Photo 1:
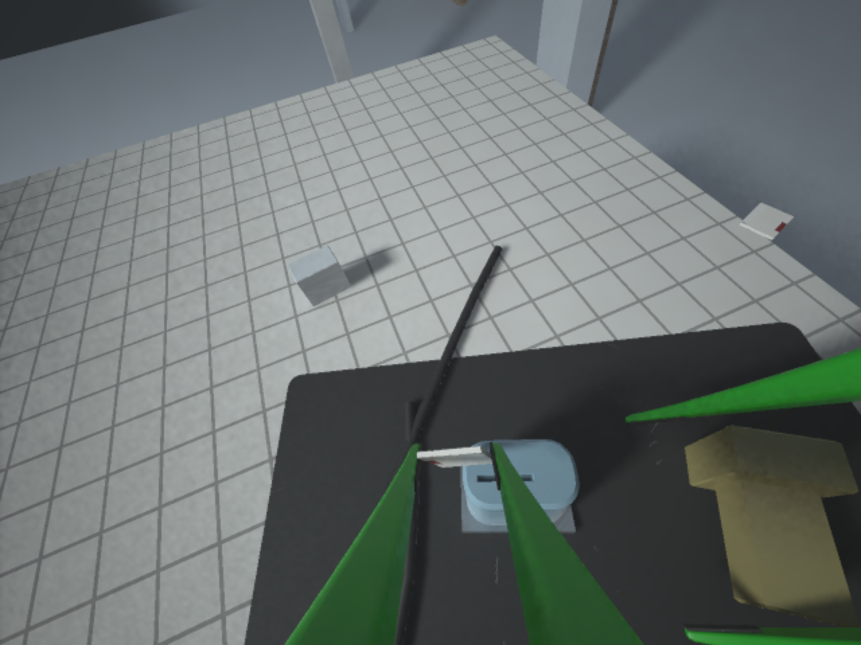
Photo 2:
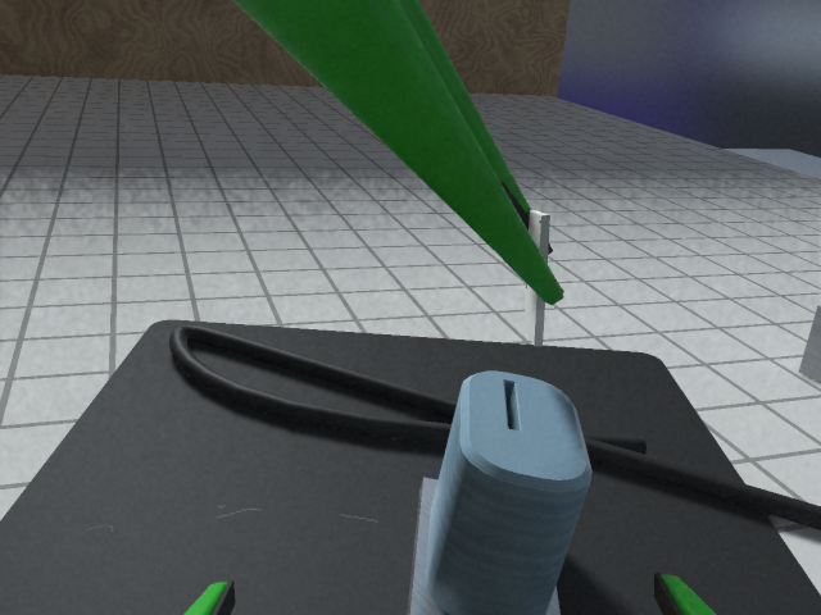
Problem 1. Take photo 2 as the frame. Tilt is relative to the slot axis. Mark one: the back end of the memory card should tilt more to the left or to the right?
right
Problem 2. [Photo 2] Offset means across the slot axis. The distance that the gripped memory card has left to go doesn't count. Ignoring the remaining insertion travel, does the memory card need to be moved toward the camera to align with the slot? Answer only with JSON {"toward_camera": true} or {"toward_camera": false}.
{"toward_camera": true}
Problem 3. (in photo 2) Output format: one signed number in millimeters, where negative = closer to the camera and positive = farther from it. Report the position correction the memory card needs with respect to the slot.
-15.7
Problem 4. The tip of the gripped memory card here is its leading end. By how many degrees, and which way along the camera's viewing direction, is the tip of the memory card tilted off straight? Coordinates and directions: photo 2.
10° toward the camera
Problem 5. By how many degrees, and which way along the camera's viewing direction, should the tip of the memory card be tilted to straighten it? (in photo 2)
10° away from the camera
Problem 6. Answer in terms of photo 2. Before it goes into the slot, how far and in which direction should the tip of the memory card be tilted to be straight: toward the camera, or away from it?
10° away from the camera
